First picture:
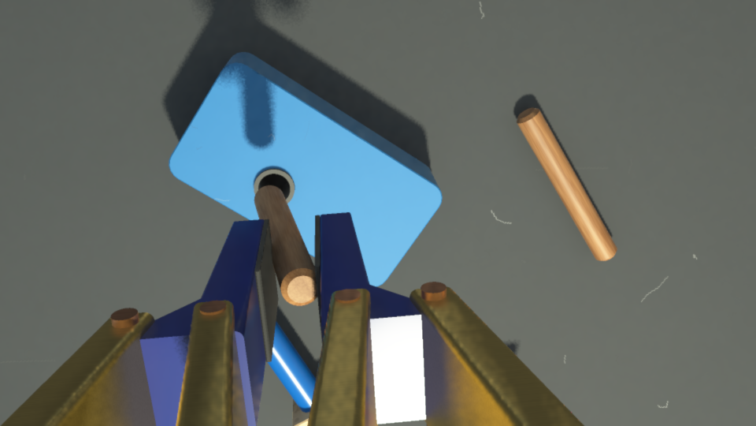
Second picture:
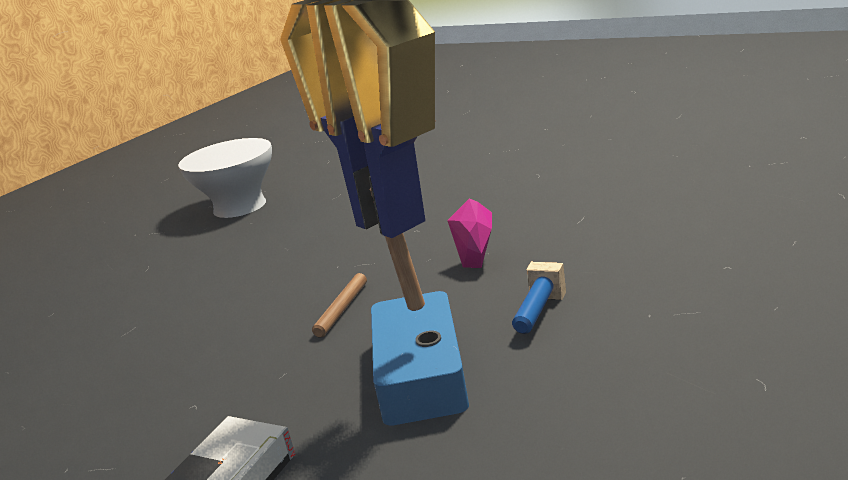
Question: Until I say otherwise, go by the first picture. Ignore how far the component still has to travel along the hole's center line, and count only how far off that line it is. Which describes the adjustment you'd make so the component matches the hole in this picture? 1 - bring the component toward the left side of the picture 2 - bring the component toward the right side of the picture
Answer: 2
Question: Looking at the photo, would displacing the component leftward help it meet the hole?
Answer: No
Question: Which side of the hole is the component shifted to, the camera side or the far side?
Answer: The camera side, 3.2 mm.
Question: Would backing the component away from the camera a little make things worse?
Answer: No
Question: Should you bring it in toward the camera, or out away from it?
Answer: Out away from it
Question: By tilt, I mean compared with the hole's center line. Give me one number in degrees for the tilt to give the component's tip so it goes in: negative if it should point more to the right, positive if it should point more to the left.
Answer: -9°
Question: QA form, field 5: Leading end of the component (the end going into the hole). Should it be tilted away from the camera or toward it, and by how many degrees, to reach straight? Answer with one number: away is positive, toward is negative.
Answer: -3°
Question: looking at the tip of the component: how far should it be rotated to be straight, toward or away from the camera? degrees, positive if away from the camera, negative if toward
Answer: -3°
